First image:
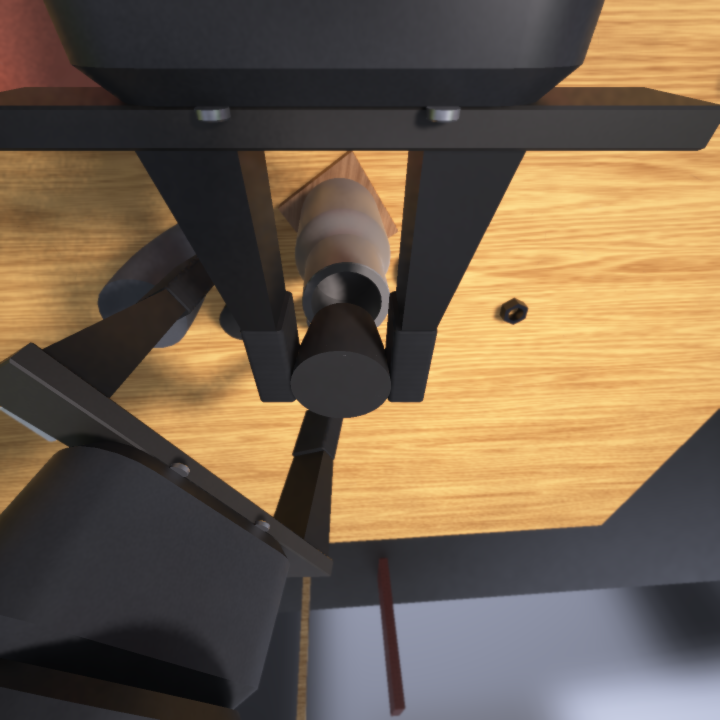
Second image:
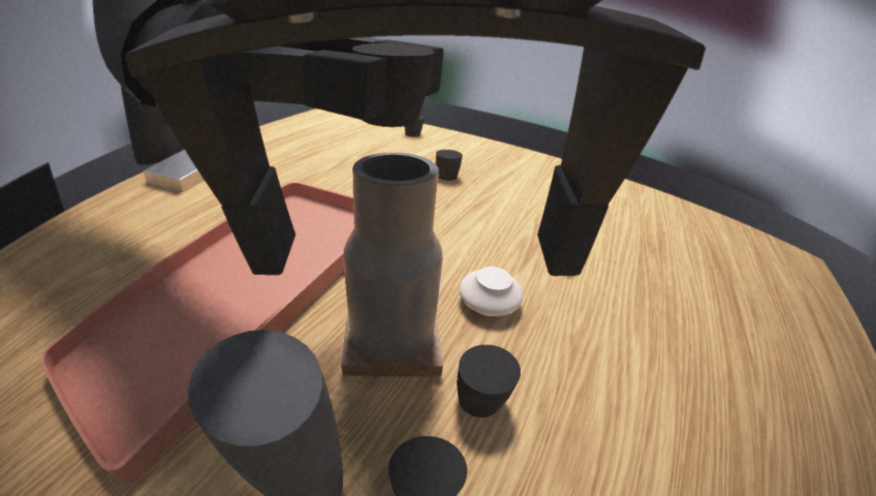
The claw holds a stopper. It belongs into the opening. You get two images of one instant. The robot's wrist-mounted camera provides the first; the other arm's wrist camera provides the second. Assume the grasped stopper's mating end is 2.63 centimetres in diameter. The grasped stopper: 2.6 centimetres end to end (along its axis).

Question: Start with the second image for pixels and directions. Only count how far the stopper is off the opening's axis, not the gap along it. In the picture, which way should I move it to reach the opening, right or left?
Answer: right

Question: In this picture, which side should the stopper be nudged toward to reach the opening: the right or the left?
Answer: It should be nudged toward the right.

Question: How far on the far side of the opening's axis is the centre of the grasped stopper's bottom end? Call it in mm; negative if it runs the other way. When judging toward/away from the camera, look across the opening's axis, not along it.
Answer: -0.2

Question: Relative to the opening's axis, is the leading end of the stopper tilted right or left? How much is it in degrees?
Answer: 1° left

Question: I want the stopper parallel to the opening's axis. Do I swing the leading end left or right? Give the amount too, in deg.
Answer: 1° right

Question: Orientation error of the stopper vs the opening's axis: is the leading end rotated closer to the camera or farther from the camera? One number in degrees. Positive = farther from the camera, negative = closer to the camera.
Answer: 5

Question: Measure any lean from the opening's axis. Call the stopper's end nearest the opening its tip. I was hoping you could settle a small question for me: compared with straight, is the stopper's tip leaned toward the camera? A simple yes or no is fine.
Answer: No
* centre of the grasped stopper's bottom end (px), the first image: (343, 330)
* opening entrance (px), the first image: (346, 304)
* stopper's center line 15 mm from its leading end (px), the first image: (342, 361)
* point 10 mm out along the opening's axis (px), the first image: (347, 319)
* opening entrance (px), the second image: (395, 166)
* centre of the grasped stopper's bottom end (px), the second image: (389, 117)
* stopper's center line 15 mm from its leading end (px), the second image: (391, 77)
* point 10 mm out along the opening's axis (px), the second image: (396, 142)
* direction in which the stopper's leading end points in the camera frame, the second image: [-0.09, 0.79, 0.61]
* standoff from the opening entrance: 19.9 mm
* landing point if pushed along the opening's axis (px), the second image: (387, 166)
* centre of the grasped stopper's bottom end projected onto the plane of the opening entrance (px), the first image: (341, 298)

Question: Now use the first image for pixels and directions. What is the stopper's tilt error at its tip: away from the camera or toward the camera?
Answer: The tip is off by 3° toward the camera.

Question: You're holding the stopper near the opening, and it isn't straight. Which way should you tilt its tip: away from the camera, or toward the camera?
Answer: away
